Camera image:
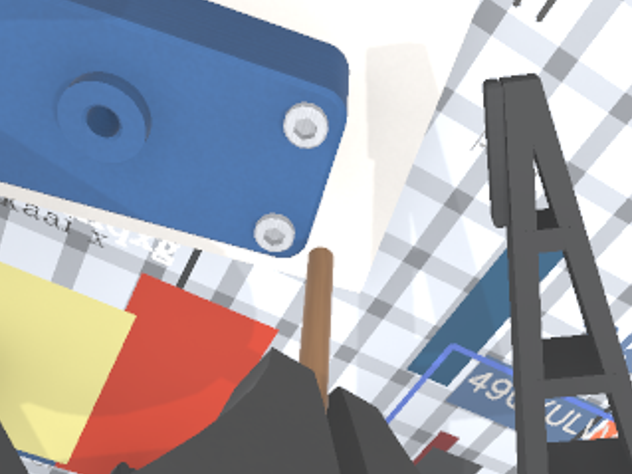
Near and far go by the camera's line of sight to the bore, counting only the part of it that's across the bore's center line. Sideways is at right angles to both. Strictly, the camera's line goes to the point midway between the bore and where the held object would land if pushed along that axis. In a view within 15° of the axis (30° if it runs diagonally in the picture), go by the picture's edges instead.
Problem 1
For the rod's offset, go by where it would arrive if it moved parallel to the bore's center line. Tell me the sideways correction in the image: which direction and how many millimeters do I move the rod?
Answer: Left, 34.9 mm
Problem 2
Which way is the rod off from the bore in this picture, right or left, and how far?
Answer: Right, 34.9 mm
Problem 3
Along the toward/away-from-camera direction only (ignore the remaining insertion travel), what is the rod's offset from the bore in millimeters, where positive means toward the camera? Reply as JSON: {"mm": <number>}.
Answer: {"mm": -8.7}
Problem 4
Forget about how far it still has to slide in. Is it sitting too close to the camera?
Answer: No
